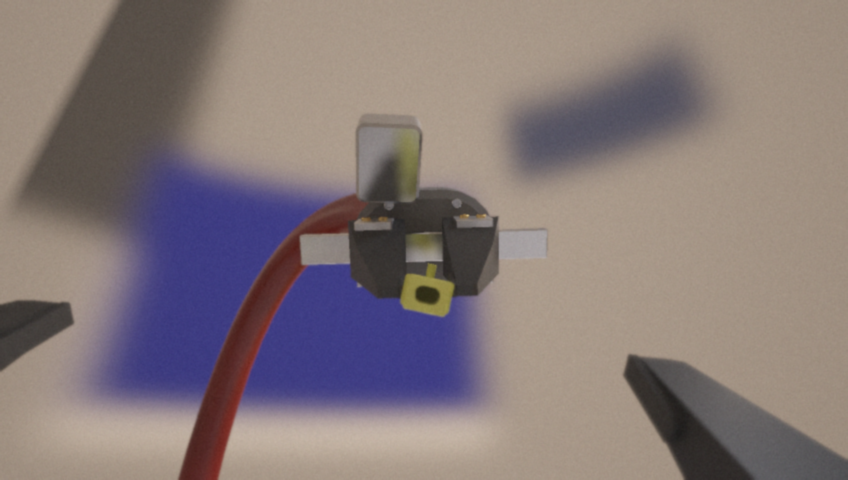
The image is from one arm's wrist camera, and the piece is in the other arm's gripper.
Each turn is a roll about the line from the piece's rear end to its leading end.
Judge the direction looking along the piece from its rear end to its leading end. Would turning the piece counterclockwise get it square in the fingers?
no
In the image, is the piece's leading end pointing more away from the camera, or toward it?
toward
